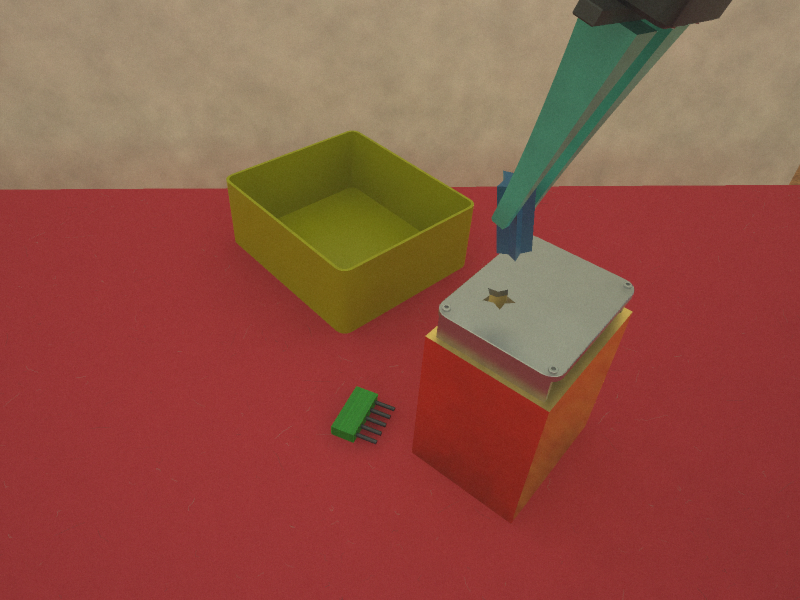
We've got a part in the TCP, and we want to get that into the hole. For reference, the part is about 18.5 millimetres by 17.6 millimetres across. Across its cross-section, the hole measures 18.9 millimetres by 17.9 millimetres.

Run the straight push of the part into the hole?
No. Tilt the part's top 7° to the right and 11° further from the camera, pivoting on its tip. Shift the part 2.1 mm to the left and 1.1 mm further from the camera. Then push it straight in.
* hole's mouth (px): [498, 297]
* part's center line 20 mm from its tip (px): [514, 221]
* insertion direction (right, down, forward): [-0.05, 0.73, 0.68]
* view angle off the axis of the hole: 49°
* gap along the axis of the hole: 37.5 mm
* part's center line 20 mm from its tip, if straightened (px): [520, 217]
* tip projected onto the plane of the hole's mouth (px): [502, 300]
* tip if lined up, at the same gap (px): [509, 246]
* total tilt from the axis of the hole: 13°
